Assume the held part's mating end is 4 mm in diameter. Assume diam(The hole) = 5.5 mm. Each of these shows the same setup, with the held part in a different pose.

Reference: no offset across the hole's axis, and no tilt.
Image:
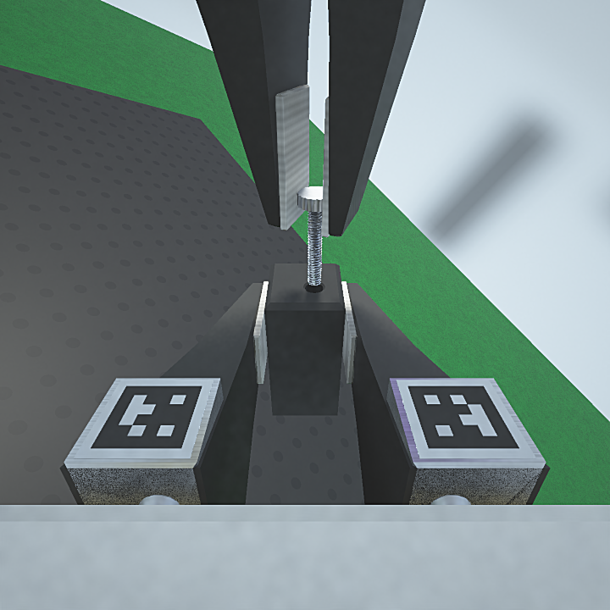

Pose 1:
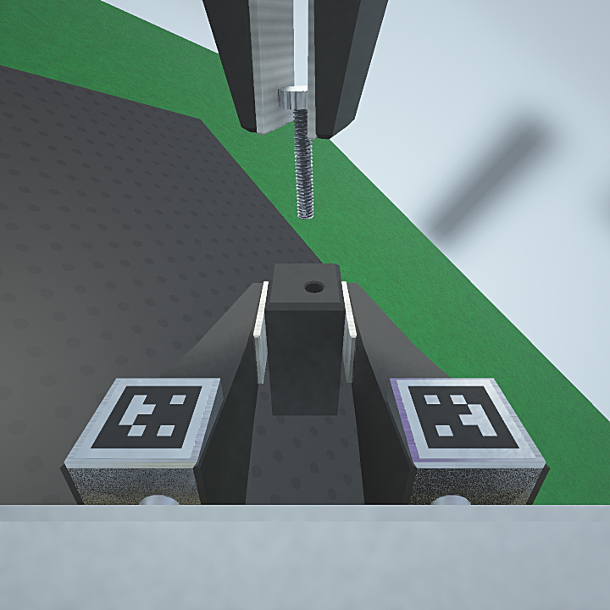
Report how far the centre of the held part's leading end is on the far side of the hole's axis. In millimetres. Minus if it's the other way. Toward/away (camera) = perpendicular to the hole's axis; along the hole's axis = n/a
-8
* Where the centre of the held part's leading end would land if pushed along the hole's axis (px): (305, 303)
